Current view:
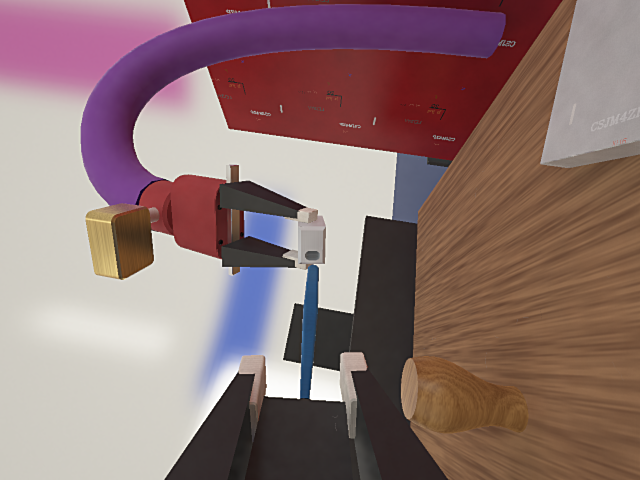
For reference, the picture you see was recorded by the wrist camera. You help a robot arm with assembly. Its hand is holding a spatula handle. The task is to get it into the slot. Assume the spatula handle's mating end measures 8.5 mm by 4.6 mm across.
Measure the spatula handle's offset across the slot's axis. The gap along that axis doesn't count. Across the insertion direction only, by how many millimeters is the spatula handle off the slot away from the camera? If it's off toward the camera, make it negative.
+5 mm
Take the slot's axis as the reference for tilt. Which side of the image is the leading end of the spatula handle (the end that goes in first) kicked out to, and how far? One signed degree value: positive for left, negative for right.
-4°
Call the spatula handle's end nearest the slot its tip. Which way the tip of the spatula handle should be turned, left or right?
It should be turned to the left.
